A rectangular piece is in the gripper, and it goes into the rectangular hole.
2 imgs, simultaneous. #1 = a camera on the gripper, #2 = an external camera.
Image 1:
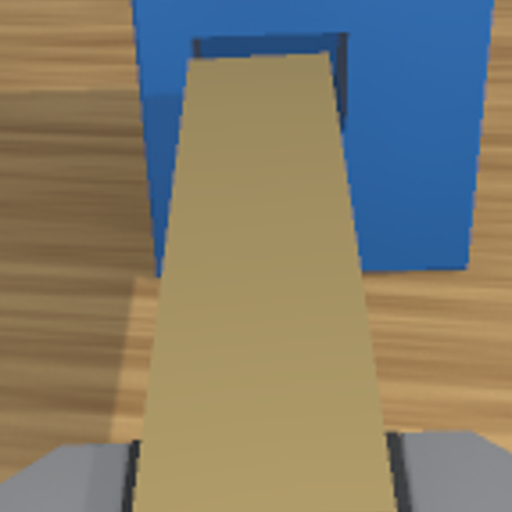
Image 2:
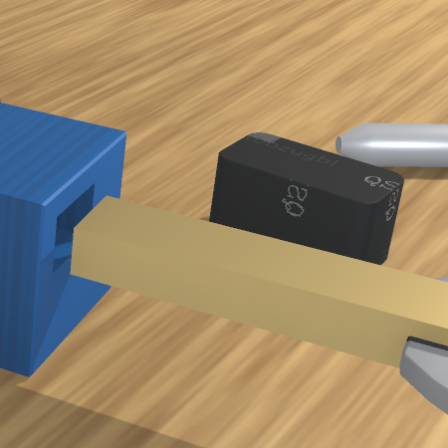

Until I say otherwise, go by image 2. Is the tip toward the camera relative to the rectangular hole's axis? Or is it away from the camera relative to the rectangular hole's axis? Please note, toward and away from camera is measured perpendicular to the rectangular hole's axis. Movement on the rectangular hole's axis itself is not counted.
Toward
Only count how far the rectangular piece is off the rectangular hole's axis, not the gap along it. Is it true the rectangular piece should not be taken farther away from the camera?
No
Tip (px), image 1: (260, 98)
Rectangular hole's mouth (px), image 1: (270, 85)
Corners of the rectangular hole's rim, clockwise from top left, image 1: (191, 37), (348, 32), (346, 131), (197, 136)
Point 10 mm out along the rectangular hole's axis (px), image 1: (271, 117)
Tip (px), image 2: (88, 234)
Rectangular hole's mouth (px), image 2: (74, 227)
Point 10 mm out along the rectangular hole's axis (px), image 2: (115, 238)
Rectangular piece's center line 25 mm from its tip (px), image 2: (197, 263)
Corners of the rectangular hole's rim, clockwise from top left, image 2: (57, 216), (94, 182), (89, 236), (52, 273)
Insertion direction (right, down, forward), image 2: [-0.88, -0.25, 0.41]
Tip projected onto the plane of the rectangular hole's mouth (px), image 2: (71, 229)
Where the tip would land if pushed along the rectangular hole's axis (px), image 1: (260, 85)
